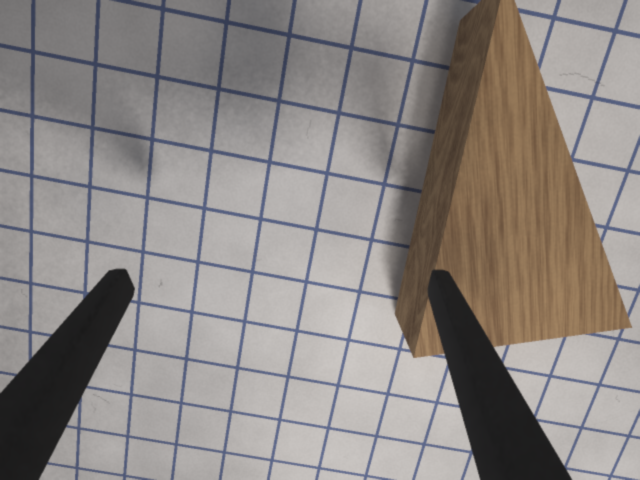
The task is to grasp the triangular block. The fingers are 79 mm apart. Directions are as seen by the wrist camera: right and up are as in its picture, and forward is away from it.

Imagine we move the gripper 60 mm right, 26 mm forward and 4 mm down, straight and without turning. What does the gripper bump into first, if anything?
The triangular block

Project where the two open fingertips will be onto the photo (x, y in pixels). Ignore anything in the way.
(348, 284) and (585, 284)

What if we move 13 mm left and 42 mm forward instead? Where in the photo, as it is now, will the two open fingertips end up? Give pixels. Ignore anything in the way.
(151, 267) and (362, 268)

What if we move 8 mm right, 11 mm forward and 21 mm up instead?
(176, 205) and (444, 205)

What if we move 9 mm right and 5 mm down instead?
(166, 298) and (464, 299)
